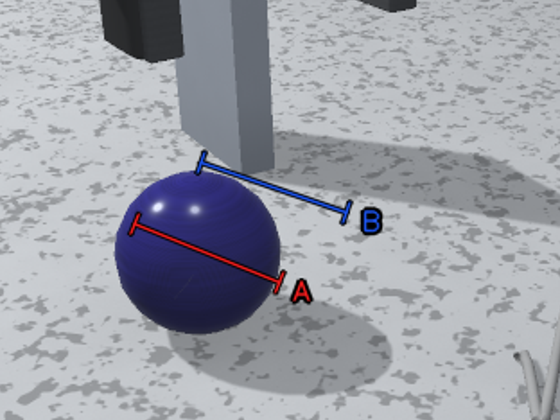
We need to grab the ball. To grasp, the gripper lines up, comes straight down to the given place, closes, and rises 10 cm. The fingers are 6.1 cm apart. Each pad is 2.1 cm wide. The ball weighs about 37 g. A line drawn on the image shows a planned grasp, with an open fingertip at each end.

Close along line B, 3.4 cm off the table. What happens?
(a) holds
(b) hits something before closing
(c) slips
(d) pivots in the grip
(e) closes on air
c
